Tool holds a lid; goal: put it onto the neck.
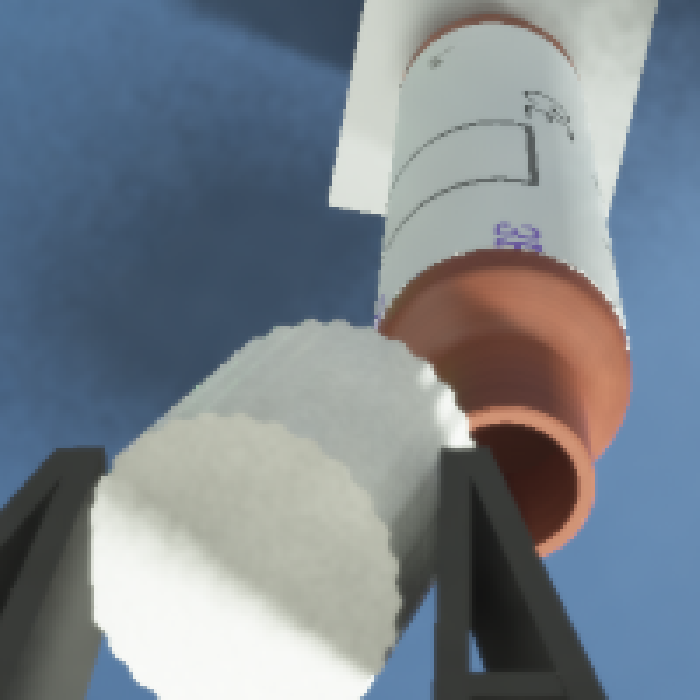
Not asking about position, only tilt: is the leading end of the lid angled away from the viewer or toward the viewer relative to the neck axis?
away

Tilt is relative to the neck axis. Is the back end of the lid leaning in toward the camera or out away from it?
toward
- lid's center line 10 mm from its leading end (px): (287, 517)
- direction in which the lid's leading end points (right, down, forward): [0.24, -0.14, 0.96]
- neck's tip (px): (505, 488)
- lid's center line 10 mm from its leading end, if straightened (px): (325, 540)

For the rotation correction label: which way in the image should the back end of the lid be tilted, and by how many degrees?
Right, 15°

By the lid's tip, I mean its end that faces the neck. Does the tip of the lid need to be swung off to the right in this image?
No.
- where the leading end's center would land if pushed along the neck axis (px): (348, 365)
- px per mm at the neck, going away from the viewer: 10.6
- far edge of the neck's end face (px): (500, 566)
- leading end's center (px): (335, 460)

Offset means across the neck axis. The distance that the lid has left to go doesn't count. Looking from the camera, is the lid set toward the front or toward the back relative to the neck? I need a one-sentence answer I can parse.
It is set toward the front.

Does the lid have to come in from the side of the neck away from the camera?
No
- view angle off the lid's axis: 29°
